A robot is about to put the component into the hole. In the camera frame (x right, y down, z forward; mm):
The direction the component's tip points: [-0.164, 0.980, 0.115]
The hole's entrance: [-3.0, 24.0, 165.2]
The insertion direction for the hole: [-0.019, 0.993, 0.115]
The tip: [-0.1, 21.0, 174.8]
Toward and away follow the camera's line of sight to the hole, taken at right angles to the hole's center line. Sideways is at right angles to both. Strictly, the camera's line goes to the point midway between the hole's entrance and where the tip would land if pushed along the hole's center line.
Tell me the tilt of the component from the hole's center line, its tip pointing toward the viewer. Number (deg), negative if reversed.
-0.1
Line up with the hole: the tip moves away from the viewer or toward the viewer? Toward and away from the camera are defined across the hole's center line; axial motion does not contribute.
Toward
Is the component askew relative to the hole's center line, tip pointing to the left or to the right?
Left
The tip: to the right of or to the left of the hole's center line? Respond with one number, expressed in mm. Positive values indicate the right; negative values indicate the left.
+2.9
